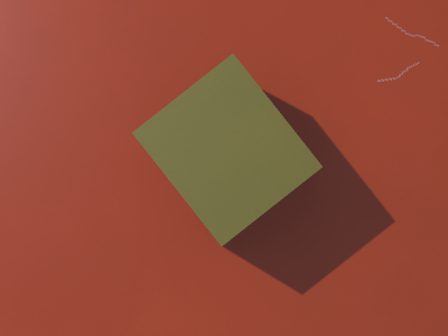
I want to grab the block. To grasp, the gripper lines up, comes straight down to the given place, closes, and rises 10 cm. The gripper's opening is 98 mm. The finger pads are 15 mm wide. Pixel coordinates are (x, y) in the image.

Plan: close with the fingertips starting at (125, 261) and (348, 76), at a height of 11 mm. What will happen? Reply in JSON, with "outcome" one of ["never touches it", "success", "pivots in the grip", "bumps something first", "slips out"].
{"outcome": "success"}
